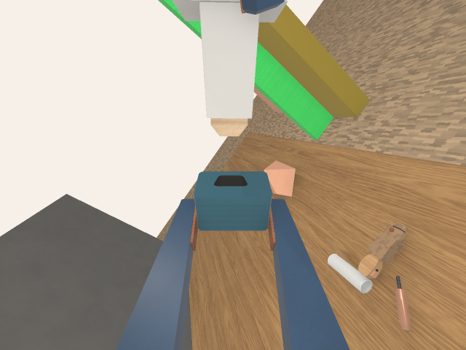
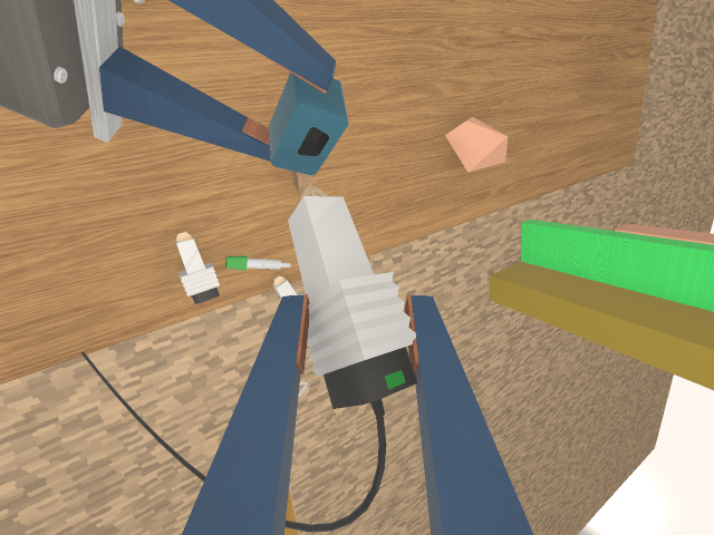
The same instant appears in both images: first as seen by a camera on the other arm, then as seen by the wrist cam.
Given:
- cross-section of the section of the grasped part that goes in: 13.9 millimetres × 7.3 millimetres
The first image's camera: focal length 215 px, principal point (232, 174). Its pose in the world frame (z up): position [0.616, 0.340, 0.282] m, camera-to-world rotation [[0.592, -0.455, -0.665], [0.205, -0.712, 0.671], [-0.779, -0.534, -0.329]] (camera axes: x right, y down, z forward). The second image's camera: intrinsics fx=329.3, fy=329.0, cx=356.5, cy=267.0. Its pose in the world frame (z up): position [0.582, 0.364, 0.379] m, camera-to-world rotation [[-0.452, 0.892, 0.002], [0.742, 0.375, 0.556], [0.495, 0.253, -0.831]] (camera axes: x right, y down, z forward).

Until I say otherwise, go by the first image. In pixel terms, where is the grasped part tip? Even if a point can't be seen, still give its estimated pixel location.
(229, 135)
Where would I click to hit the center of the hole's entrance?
(230, 180)
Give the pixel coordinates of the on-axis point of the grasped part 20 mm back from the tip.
(229, 80)
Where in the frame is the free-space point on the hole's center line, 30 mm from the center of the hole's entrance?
(230, 118)
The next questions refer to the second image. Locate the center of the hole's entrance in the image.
(314, 143)
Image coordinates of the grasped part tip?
(309, 191)
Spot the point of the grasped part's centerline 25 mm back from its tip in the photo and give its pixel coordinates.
(329, 253)
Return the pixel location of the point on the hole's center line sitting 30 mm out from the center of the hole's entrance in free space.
(321, 206)
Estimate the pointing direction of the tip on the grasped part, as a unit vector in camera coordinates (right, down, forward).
[-0.31, -0.91, 0.27]
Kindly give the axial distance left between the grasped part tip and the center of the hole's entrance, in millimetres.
25 mm
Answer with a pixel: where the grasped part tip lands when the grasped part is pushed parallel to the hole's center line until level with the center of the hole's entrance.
(303, 139)
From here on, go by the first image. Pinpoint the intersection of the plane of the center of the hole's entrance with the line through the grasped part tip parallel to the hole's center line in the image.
(229, 186)
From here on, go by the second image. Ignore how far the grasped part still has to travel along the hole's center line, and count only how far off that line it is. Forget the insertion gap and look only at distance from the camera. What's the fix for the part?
Move it away from the camera.
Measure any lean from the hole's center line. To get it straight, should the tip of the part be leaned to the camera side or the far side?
Lean it 6.0° to the far side.
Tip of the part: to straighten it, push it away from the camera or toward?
Away
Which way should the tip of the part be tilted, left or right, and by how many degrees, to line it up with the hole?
Right, 9.7 degrees
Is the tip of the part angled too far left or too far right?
Too far left
